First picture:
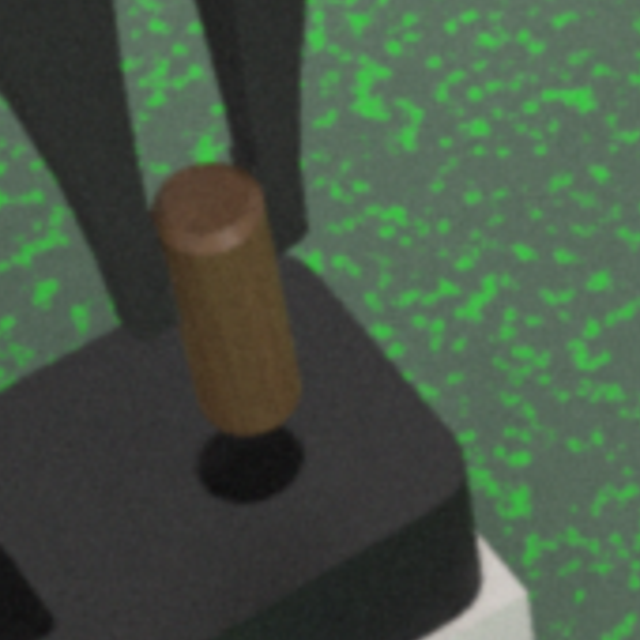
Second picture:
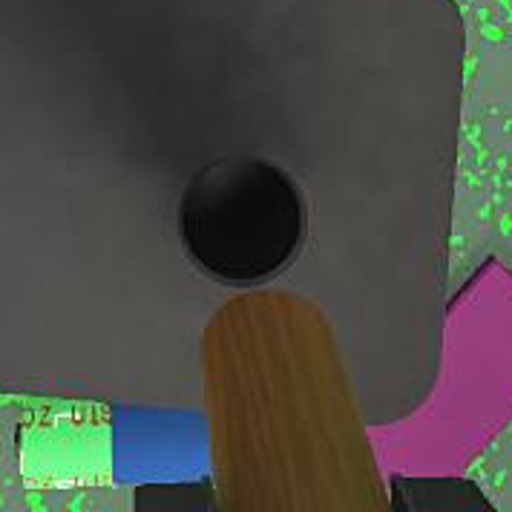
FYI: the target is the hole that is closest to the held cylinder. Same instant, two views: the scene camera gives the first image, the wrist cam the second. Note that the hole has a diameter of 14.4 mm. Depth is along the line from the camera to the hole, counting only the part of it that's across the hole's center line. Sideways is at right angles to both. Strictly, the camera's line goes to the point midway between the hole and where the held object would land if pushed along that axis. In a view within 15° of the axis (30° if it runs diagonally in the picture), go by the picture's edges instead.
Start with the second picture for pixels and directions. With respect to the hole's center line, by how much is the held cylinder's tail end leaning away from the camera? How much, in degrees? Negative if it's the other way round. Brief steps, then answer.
Tip at (266, 345)
20 mm back along its center line: (294, 472)
If it were straight, that would be at (305, 449)
The difference has a component of 18.1 px away from the camera
At about 11.99 px/mm, that's 18.1 / 11.99 = 1.5 mm
Its tail end leans asin(1.5 / 20) = 4° that way, so its tip points toward the camera
So: 4
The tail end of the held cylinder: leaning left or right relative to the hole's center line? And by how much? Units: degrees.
Left, 5°
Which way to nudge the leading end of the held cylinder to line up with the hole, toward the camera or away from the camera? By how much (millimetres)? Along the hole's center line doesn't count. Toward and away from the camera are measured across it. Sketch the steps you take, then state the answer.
The second picture: tip at (266, 345), hole at (242, 221)
The first picture: tip at (250, 397), hole at (248, 458)
Let g be the gap along the axis, d the offset away from the second picture's camera, and s the offset to the right in the second picture
s ≈ -2.7 mm
In the second picture it looks 11.8 mm out along the axis: 0.33 g + 0.94 d + 0.03 s = 11.8
In the first picture it looks 7.9 mm out along the axis: 0.61 g - 0.54 d + 0.58 s = 7.9
Solving: g = 20.4 mm, d = 5.5 mm
So: Toward, 5.5 mm
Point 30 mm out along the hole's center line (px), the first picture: (217, 324)
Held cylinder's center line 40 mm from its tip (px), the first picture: (212, 229)
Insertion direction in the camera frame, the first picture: [0.01, 0.64, 0.77]
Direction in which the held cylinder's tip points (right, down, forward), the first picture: [-0.02, 0.55, 0.83]
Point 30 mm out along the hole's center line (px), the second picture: (288, 325)
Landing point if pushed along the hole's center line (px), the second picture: (238, 272)
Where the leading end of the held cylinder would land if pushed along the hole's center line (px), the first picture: (271, 486)
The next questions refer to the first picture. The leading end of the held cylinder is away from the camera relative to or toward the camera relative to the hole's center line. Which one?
Toward
